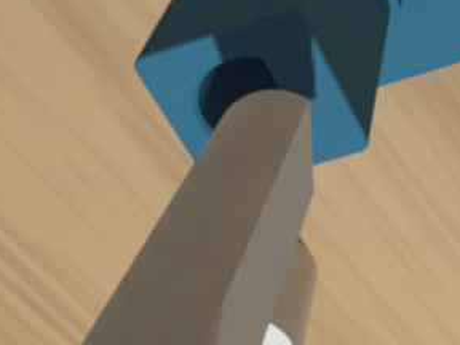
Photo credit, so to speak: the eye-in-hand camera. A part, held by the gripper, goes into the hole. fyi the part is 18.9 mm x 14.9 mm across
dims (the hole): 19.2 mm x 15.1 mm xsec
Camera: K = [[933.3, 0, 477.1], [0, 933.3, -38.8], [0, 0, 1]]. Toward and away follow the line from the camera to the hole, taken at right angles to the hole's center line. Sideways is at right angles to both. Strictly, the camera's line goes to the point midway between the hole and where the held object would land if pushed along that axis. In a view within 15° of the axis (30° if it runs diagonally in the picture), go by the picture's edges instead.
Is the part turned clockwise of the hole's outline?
Yes.
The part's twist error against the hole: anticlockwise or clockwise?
The twist error is clockwise.
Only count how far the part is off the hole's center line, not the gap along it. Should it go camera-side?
No.
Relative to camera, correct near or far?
Far
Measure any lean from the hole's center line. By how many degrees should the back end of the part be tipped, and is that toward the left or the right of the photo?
4°, toward the right.
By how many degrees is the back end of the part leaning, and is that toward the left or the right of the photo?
4°, toward the left.
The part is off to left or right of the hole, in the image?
Right
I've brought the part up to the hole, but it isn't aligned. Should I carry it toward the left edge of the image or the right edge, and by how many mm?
The left edge, 5.6 mm
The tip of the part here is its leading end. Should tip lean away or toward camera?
toward
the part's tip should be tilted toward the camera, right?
yes
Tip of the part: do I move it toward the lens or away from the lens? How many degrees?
Toward the lens, 12°
